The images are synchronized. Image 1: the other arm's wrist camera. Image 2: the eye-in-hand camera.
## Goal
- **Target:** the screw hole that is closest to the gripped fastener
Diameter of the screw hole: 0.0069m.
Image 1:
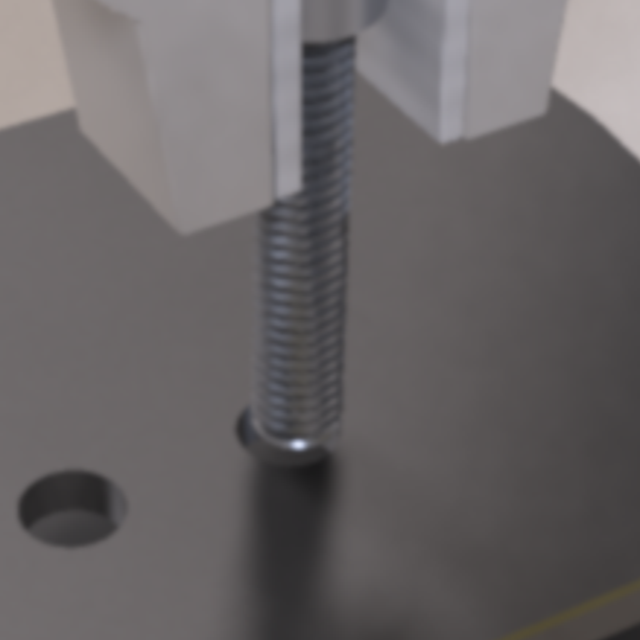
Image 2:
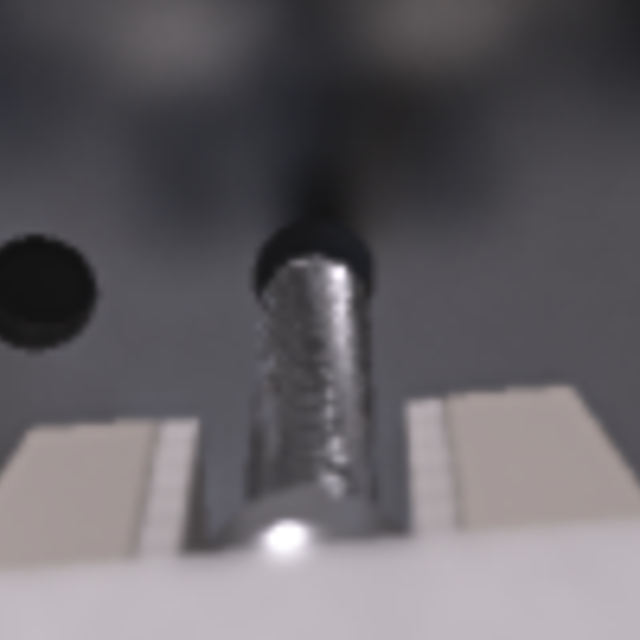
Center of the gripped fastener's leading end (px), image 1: x=296, y=420
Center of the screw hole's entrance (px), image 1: x=288, y=429
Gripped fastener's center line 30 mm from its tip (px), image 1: x=305, y=32
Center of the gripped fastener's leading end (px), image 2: x=315, y=305
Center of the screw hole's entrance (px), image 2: x=314, y=276
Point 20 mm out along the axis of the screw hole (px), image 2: x=314, y=435
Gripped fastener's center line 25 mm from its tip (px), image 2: x=311, y=510
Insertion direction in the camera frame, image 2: [-0.06, -0.17, 0.98]
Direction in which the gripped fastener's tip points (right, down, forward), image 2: [-0.05, -0.14, 0.99]
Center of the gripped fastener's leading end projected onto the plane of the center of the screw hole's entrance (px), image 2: x=315, y=293
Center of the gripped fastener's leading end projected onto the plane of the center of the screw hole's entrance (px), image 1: x=296, y=439

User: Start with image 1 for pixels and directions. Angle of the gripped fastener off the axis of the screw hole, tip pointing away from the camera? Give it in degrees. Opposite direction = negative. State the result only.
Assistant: -1

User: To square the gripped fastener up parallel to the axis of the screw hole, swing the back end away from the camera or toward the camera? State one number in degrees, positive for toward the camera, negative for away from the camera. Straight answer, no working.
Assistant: 1

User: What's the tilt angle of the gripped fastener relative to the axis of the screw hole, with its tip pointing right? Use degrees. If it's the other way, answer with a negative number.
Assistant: 1
